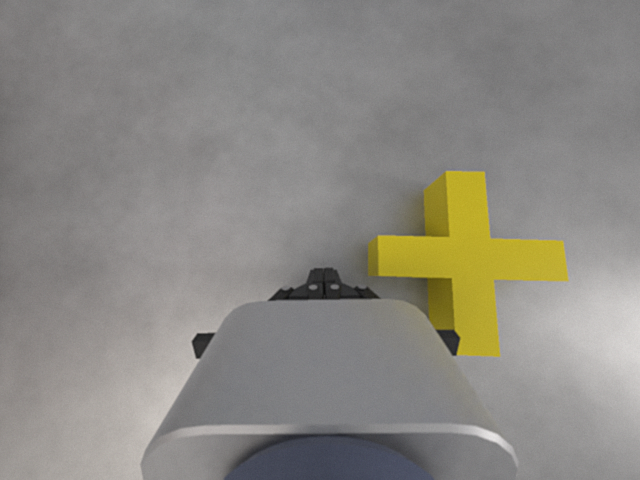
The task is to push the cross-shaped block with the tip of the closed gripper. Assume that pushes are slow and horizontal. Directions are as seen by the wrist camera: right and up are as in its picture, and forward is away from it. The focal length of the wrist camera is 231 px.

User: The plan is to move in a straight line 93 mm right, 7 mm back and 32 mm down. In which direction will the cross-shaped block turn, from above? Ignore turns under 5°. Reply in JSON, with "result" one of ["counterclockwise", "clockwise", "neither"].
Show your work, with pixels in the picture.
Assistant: The push goes from (323, 277) to (467, 328).
In the picture, it goes mostly right.
The center of mass is at (455, 259). Projected to the push's height, it's at (446, 261).
The push's line passes below the center of mass.
Pushing right, below the center of mass, turns it counterclockwise.
Answer: {"result": "counterclockwise"}
